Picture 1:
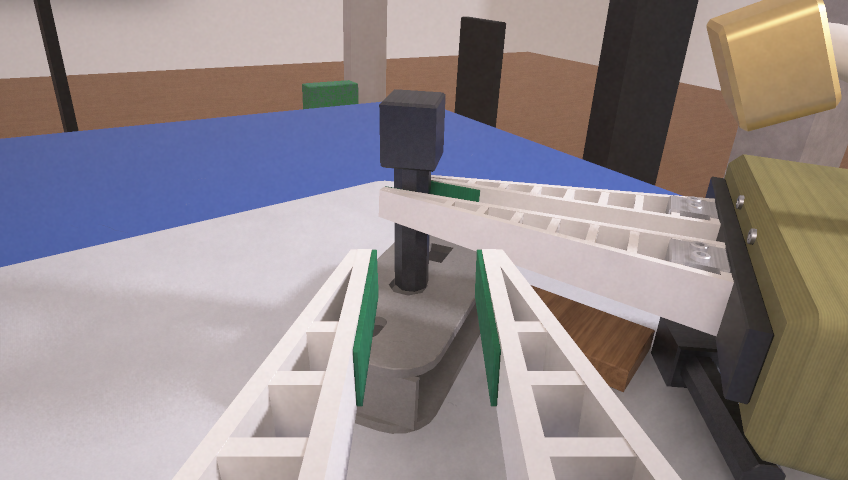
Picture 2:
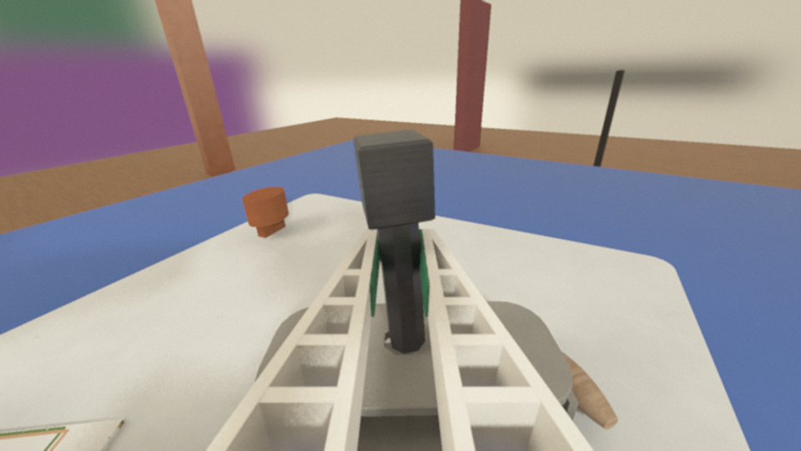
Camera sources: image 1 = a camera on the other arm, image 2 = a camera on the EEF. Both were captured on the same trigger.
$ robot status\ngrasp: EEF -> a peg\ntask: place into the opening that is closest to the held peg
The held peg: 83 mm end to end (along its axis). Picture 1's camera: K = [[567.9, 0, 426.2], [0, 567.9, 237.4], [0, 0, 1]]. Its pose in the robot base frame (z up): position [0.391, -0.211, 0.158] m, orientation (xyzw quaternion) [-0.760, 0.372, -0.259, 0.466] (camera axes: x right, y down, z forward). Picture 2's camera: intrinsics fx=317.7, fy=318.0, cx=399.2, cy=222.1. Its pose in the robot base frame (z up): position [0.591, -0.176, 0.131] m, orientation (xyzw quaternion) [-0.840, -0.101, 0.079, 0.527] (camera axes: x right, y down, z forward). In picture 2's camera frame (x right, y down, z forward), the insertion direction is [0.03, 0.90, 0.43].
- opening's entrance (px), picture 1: (408,285)
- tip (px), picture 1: (411,283)
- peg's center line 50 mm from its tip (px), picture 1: (412,177)
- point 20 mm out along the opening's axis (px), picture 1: (409,244)
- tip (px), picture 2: (407,340)
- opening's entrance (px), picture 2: (403,339)
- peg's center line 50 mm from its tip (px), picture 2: (397,232)
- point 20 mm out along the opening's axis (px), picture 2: (402,301)
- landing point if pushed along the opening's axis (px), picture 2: (407,341)
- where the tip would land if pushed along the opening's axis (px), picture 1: (411,284)

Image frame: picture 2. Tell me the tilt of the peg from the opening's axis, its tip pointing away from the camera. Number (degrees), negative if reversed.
0

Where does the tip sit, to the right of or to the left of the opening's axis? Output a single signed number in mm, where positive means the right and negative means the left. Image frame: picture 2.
1.6

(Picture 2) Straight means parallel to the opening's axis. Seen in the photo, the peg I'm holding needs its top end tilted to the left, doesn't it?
No

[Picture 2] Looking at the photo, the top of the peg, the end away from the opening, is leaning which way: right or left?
left

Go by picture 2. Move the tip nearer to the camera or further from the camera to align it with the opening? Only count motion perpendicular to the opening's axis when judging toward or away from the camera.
further

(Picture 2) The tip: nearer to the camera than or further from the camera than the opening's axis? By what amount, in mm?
nearer, 1.0 mm

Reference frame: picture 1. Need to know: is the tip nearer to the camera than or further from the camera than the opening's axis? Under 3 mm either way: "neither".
neither

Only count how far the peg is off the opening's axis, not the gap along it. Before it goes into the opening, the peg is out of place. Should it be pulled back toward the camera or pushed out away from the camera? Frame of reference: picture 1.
Pulled back
